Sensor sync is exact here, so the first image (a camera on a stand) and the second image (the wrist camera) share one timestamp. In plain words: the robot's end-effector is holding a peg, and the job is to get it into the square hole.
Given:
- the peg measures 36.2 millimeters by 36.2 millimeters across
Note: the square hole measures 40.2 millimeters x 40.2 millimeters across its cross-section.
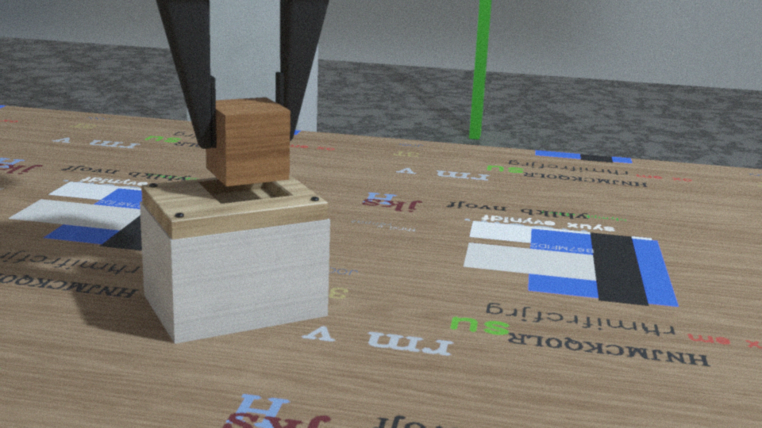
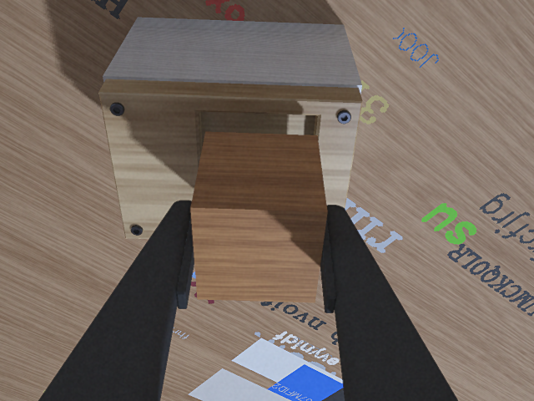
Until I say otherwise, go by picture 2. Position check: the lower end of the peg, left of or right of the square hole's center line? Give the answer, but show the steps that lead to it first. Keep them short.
Leading end at x=260, y=178, square hole at x=256, y=164
Gap along the axis ≈ 8.5 mm
Pushed straight in, it lands at x=260, y=164
Its miss has a component of 3.9 px right
Scale that way ≈ 2.8 px/mm
Offset = 3.9 / 2.8 = 1.4 mm
So: Right
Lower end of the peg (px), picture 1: x=247, y=173
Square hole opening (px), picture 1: x=244, y=188
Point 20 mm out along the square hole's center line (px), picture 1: x=244, y=154
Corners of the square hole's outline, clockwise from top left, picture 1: x=199, y=182, x=265, y=175, x=291, y=195, x=221, y=203
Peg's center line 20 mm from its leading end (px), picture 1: x=246, y=139
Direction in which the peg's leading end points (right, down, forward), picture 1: [-0.04, 0.94, 0.33]
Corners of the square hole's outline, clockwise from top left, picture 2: x=197, y=112, x=318, y=117, x=308, y=210, x=202, y=206
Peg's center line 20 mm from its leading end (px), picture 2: x=258, y=216
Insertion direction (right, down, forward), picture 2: [0.01, -0.62, 0.78]
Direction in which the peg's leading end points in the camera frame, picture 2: [0.01, -0.62, 0.78]
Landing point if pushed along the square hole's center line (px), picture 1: x=247, y=188
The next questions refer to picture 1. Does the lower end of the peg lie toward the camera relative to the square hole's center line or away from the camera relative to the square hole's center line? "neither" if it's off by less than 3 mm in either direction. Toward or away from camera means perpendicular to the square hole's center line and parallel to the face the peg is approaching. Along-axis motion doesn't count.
neither
